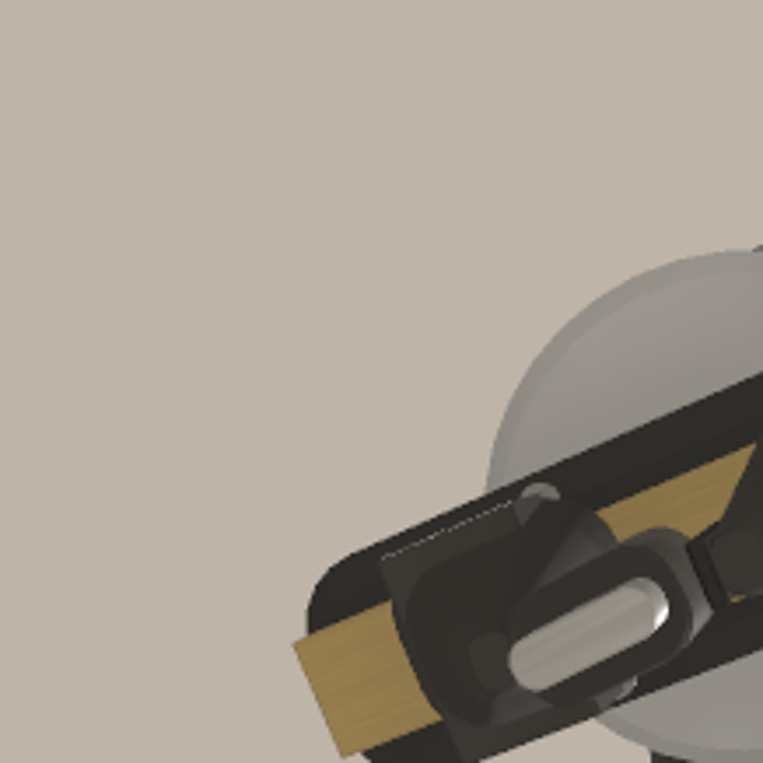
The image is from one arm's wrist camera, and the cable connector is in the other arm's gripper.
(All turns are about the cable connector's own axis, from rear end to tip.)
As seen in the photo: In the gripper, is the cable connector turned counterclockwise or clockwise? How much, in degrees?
Counterclockwise, 5 degrees
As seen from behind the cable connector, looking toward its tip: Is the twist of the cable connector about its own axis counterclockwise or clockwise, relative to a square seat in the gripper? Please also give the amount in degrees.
Clockwise, 5 degrees
